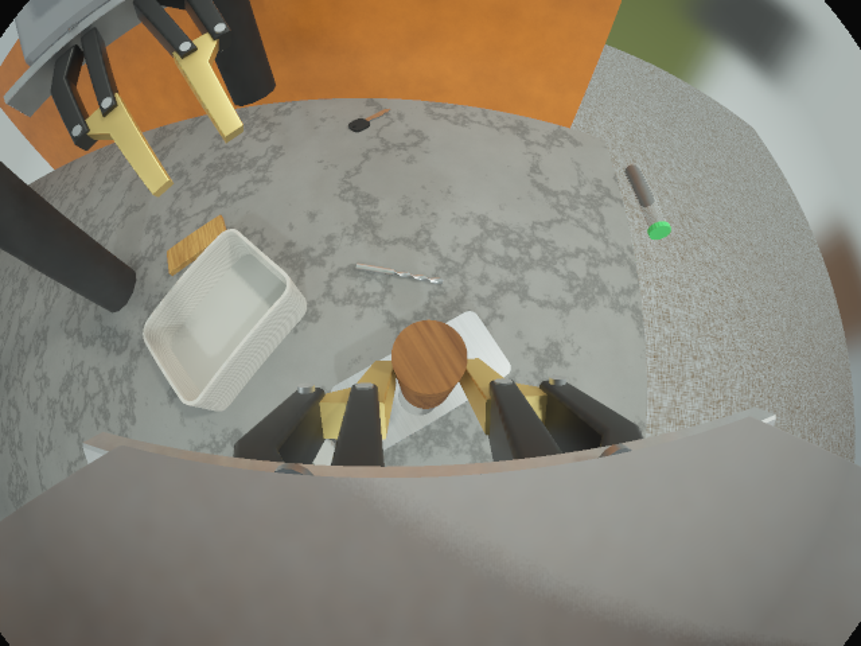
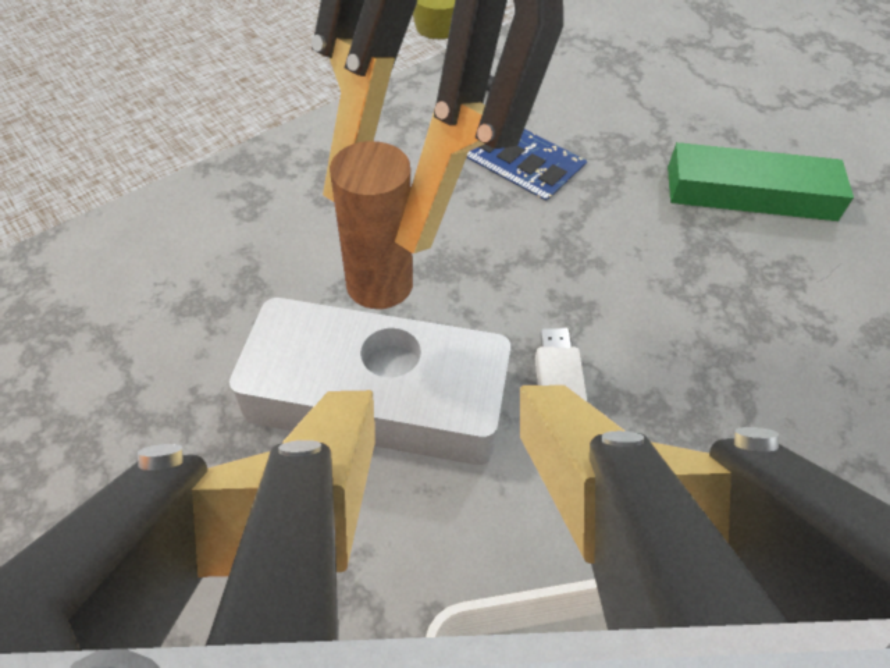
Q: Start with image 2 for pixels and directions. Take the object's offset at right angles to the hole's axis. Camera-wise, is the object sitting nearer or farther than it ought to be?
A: farther
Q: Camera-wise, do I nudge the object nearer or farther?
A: nearer
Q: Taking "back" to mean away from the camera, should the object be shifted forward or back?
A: forward
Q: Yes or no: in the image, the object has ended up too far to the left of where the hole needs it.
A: Yes
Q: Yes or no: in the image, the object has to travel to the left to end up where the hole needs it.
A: No
